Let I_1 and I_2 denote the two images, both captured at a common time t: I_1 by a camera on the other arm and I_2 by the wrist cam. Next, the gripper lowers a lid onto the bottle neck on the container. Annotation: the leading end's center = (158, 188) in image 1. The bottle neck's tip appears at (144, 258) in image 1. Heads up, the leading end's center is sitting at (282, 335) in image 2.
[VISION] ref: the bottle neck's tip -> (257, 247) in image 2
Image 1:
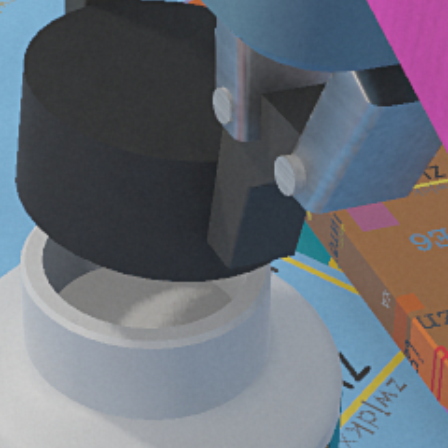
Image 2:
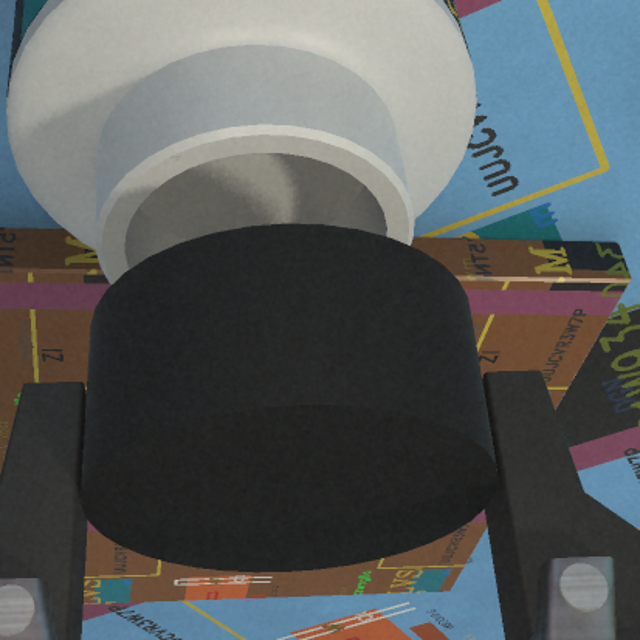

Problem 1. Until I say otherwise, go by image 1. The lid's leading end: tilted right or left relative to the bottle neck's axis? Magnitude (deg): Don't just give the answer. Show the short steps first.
Leading end at (158, 188)
20 mm back along its center line: (172, 74)
If it were straight, that would be at (158, 74)
The difference has a component of 14.1 px right
At about 7.05 px/mm, that's 14.1 / 7.05 = 2.0 mm
Its tail end leans asin(2.0 / 20) = 6° that way, so its leading end points left
Answer: left, 6 degrees
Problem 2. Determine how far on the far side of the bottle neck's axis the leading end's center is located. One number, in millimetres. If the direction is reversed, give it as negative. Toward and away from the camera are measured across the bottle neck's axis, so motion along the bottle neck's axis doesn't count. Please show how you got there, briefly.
Image 1: leading end at (158, 188), bottle neck at (144, 258)
Image 2: leading end at (282, 335), bottle neck at (257, 247)
Let g be the gap along the axis, d the offset away from image 1's camera, and s the offset to the right in image 1
s ≈ 2.2 mm
In image 1 it looks 10.2 mm out along the axis: 0.78 g + 0.63 d = 10.2
In image 2 it looks 1.8 mm across the axis (right is positive): 0.86 d - 0.5 s = 1.8
Solving: g = 10.4 mm, d = 3.4 mm
Answer: +3.4
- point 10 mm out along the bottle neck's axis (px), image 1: (143, 204)
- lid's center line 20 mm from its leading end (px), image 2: (291, 499)
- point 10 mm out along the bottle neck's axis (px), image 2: (264, 314)
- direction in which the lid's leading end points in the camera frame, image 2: [-0.06, -0.83, 0.55]
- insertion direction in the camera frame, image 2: [-0.10, -0.78, 0.62]
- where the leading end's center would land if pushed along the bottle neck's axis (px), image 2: (274, 265)
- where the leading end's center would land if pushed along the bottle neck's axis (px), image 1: (158, 244)
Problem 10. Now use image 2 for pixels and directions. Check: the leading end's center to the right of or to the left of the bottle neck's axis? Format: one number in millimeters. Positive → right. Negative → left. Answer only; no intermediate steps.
+1.8
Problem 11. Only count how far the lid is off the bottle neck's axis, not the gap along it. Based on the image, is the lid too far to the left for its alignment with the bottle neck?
No
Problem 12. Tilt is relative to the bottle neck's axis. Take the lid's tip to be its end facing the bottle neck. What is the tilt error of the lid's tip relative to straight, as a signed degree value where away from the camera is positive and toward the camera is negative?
-5°
